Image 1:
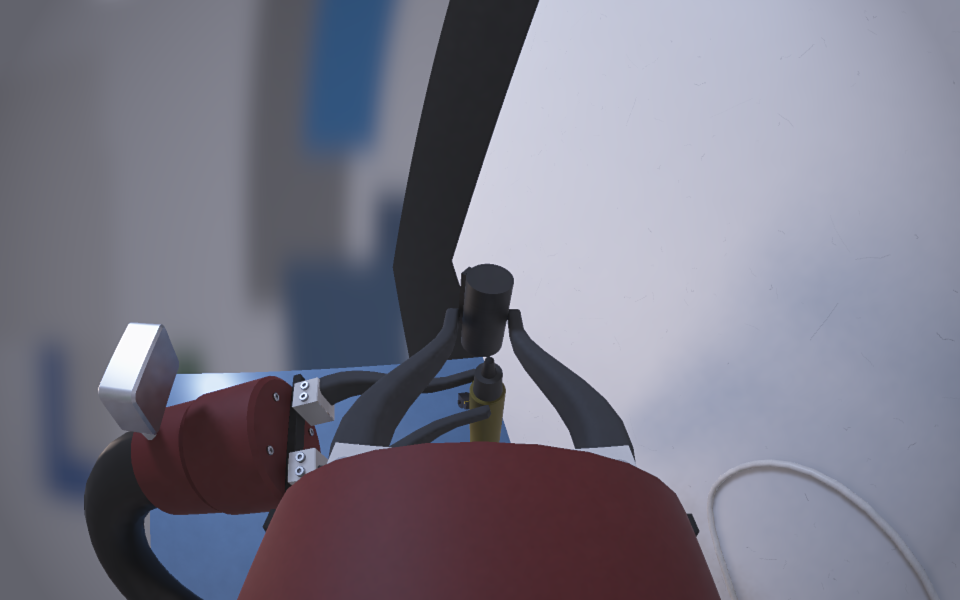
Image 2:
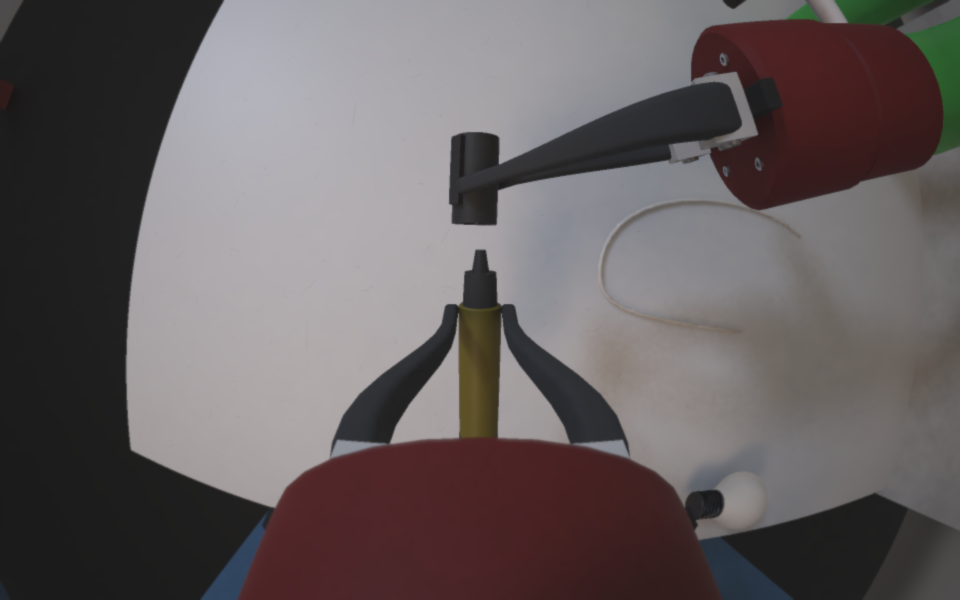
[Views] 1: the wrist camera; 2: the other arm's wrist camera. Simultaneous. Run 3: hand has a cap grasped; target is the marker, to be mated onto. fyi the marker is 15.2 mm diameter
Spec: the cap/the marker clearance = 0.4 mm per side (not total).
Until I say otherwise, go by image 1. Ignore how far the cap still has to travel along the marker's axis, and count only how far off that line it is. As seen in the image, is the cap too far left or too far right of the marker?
Too far left

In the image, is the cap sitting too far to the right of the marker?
No

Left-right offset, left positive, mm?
3.9 mm

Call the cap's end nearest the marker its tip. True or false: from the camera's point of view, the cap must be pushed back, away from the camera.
False

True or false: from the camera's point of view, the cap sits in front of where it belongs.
False

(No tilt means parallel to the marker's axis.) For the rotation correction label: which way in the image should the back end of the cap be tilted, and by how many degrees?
Left, 4°

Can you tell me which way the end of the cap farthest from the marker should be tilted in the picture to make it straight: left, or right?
Left

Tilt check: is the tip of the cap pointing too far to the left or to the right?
left
